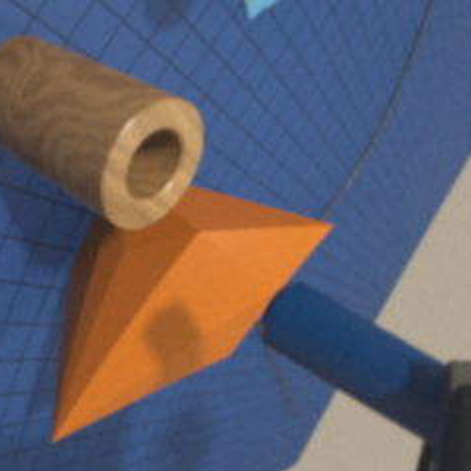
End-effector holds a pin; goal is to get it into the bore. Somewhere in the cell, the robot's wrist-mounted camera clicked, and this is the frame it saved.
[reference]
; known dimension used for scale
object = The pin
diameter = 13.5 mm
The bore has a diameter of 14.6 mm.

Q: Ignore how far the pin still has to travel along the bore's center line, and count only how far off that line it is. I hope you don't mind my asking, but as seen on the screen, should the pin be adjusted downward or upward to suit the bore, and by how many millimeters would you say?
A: Upward, 11.4 mm
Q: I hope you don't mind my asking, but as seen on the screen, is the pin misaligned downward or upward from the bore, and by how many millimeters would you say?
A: Downward, 11.4 mm
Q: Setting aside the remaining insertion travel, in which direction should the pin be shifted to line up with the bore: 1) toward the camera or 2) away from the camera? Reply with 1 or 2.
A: 1
